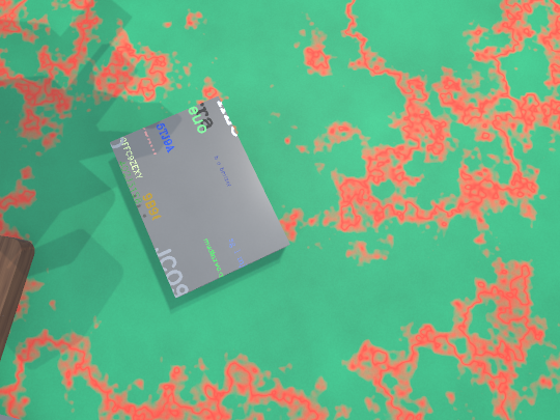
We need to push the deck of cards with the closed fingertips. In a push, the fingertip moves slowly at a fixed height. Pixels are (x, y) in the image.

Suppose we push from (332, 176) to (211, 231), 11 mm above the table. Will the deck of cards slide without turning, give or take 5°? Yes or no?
No
